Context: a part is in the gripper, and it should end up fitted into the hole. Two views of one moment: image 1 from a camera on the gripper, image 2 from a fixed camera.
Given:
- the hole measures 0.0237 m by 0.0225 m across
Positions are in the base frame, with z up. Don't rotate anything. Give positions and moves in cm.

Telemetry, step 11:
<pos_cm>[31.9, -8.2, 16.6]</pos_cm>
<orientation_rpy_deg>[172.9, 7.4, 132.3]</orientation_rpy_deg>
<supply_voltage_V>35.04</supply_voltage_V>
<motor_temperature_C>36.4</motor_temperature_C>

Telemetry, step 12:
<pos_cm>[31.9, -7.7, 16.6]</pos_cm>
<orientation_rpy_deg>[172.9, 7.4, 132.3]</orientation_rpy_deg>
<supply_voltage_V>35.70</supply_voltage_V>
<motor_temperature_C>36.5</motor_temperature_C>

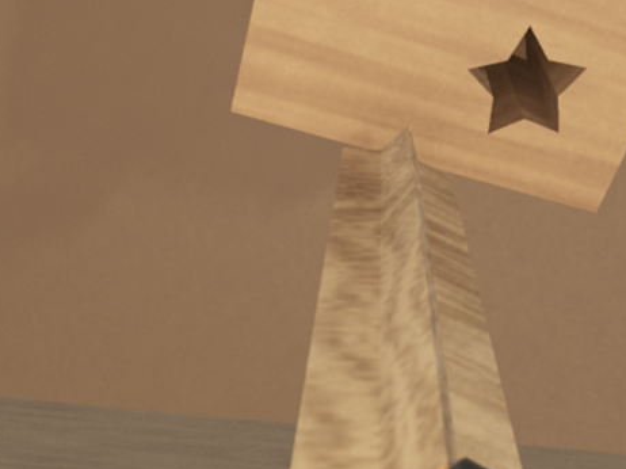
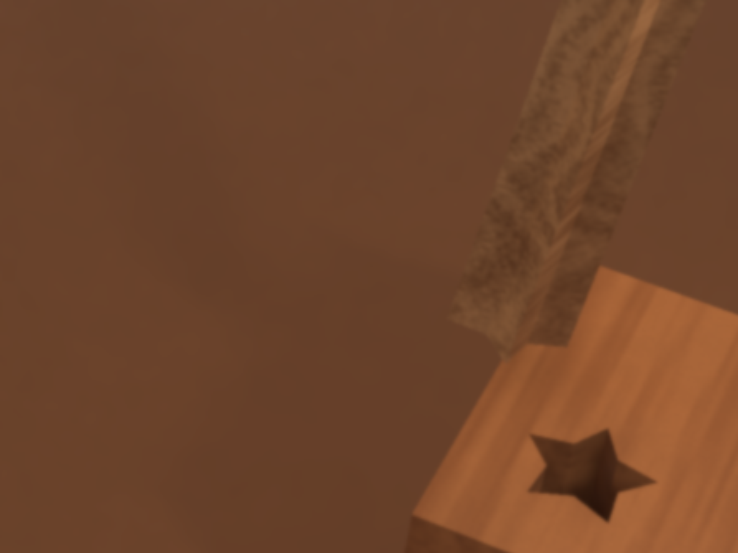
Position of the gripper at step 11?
[31.9, -8.2, 16.6]

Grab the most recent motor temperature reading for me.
36.5 C
